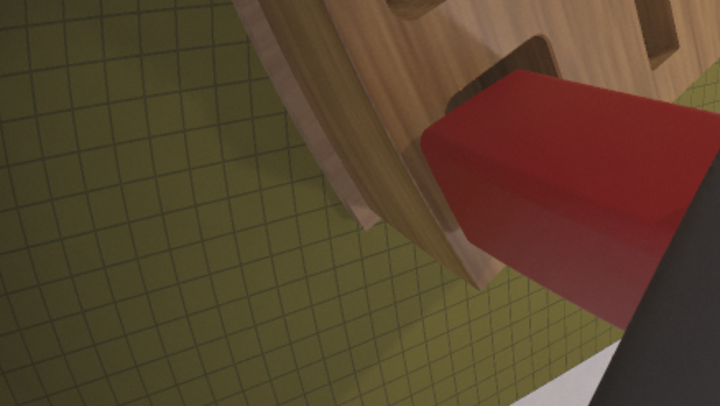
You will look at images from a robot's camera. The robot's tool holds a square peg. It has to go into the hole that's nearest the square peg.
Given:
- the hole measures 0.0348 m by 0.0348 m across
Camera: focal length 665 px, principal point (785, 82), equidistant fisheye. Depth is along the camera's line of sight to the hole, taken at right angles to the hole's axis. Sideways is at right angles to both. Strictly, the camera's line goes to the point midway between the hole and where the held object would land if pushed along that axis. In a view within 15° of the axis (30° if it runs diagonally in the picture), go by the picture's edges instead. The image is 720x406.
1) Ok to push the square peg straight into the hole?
Not yet. Swing the square peg's tail end 2.3° toward the bottom of the picture and 6.8° to the far side, pivoting on its leading end. Turn it 4.0° counterclockwise, as seen from its tail end. Move the square peg 10.1 mm toward the top of the picture and 6.0 mm to the far side. Then guide it straight in.
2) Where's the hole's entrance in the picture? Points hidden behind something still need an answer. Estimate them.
(517, 122)
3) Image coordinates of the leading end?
(495, 157)
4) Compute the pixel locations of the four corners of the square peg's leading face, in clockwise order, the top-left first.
(417, 136), (521, 67), (563, 174), (472, 246)
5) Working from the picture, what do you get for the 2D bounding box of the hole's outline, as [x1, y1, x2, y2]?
[441, 30, 580, 214]
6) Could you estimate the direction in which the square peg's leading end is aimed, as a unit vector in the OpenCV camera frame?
[-0.83, -0.14, 0.53]
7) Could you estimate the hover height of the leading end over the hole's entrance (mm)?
4.1 mm
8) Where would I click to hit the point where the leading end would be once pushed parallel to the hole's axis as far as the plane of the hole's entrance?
(485, 152)
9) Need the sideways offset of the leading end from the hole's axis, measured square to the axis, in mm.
11.7 mm
